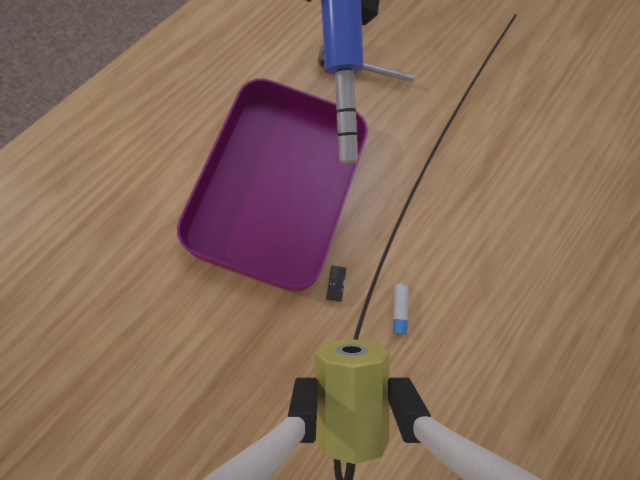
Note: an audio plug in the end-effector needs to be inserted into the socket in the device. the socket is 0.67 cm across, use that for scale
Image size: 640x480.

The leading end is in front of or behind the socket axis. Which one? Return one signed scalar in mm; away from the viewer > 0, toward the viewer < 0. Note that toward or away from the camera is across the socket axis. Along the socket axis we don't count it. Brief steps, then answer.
Leading end at (348, 163), socket at (351, 349)
Gap along the axis ≈ 63.8 mm
Pushed straight in, it lands at (349, 346)
Its miss has a component of 3.4 px away from the viewer
Scale that way ≈ 1.01 px/mm
Offset = 3.4 / 1.01 = 3.4 mm
So: 3.4

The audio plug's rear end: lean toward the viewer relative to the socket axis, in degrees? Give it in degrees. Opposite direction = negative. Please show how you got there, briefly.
If it were straight, the audio plug would be seen about 98° from end-on
It's seen about 90° from end-on
Its rear end leans 98 - 90 = 8° toward the viewer, so its leading end points away from the viewer
So: 8

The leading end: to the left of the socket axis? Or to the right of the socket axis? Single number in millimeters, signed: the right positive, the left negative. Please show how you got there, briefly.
Leading end at (348, 163), socket at (351, 349)
Gap along the axis ≈ 63.8 mm
Pushed straight in, it lands at (349, 346)
Its miss has a component of 2.2 px to the left
Scale that way ≈ 2.88 px/mm
Offset = 2.2 / 2.88 = 0.8 mm
So: -0.8

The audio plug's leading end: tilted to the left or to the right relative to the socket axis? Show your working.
Leading end at (348, 163)
30 mm back along its center line: (344, 69)
If it were straight, that would be at (348, 73)
The difference has a component of 4.1 px to the left
At about 3.03 px/mm, that's 4.1 / 3.03 = 1.4 mm
Its rear end leans asin(1.4 / 30) = 3° that way, so its leading end points to the right
So: Right

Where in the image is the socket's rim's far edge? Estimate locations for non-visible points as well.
(351, 346)

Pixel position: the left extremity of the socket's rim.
(342, 349)

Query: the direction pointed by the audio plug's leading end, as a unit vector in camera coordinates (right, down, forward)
[0.06, 0.98, 0.19]

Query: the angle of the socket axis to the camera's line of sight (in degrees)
70
